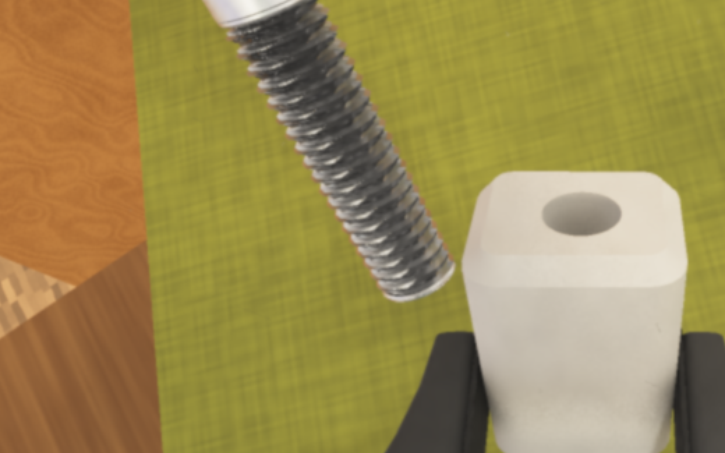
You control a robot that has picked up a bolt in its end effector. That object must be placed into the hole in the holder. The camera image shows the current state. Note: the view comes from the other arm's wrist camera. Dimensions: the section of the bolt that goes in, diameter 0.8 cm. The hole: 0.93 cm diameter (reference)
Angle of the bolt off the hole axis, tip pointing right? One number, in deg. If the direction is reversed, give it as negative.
14
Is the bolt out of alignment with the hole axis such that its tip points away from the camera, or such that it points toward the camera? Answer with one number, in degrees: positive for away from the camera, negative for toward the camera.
-5
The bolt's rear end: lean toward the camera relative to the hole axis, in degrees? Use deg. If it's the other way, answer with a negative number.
-5
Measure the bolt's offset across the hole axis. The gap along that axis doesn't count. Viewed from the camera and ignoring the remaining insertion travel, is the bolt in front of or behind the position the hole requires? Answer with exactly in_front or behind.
in_front
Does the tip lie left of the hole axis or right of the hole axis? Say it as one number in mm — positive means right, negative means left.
-18.0
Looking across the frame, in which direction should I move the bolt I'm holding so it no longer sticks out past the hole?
To the right.
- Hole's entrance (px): (581, 213)
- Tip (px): (419, 279)
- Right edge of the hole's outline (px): (621, 209)
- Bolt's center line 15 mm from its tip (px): (341, 137)
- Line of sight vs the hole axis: 58°
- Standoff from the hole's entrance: 1.1 mm
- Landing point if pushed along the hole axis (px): (422, 287)
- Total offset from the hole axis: 21.0 mm
